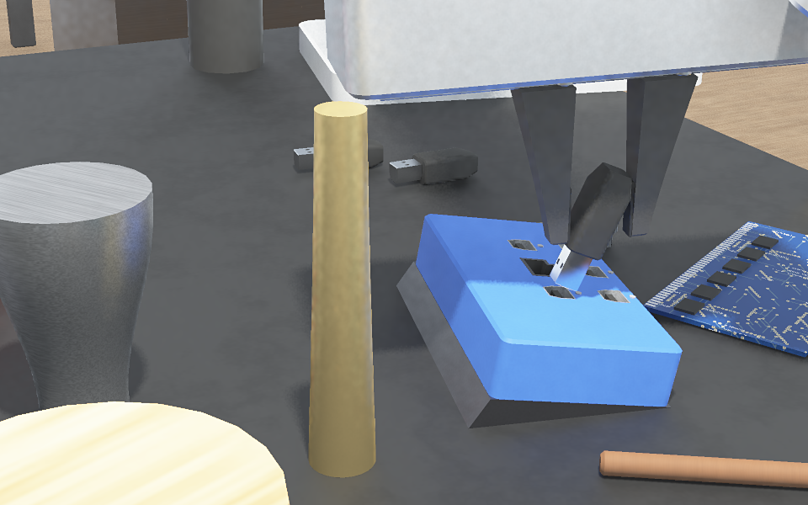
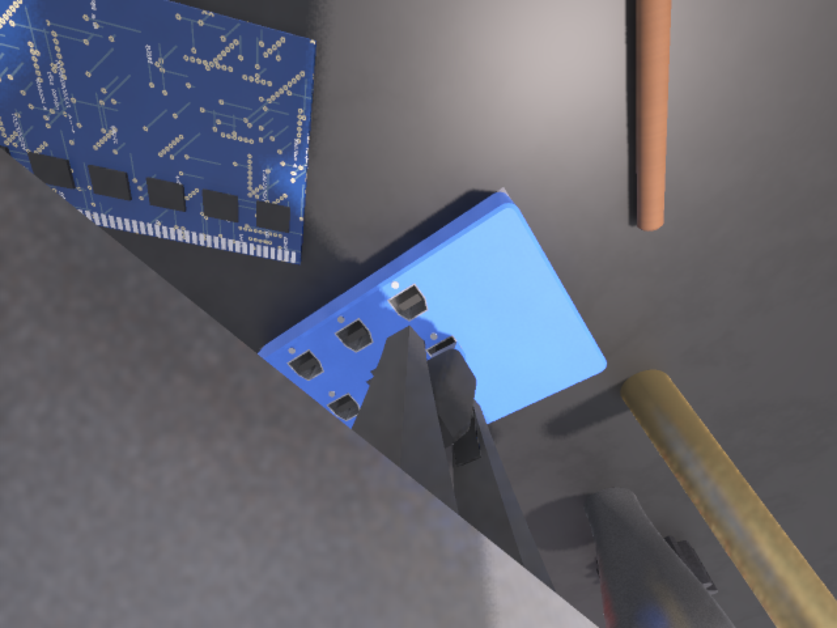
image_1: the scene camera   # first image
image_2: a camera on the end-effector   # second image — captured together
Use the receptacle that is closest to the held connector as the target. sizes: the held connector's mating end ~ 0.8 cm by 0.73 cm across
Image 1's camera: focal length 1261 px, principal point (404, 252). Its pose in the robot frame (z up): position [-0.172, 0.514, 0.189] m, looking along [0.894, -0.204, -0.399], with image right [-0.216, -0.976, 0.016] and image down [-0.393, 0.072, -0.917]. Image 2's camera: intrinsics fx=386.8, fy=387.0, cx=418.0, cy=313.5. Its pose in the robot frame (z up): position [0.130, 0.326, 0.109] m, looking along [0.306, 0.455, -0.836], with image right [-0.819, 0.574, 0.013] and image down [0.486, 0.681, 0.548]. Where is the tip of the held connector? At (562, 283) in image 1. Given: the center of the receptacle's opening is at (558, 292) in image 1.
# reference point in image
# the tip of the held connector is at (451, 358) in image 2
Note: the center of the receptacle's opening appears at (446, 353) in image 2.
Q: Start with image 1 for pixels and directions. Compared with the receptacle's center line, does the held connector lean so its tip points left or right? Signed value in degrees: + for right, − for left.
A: -12
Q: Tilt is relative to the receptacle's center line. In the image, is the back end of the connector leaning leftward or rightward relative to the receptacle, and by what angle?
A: Rightward, 12°
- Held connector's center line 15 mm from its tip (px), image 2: (443, 380)
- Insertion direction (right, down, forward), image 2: [0.08, -0.43, 0.90]
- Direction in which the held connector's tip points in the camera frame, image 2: [0.21, -0.25, 0.95]
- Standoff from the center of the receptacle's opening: 3.8 mm
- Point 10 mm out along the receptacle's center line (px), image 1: (565, 262)
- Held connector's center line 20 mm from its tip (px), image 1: (590, 225)
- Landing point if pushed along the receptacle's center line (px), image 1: (559, 294)
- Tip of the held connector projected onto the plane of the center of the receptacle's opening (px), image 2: (451, 351)
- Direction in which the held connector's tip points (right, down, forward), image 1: [-0.39, 0.88, 0.29]
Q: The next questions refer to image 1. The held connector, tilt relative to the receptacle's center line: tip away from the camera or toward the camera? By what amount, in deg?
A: 6 degrees toward
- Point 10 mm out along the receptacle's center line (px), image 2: (446, 373)
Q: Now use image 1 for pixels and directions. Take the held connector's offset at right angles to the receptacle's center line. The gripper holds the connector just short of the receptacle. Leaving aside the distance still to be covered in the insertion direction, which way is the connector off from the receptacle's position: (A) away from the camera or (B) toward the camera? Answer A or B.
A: B
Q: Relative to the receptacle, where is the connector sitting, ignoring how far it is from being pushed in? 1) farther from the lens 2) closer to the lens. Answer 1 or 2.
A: 2
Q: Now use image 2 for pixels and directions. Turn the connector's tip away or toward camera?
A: toward
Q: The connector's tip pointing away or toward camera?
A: away
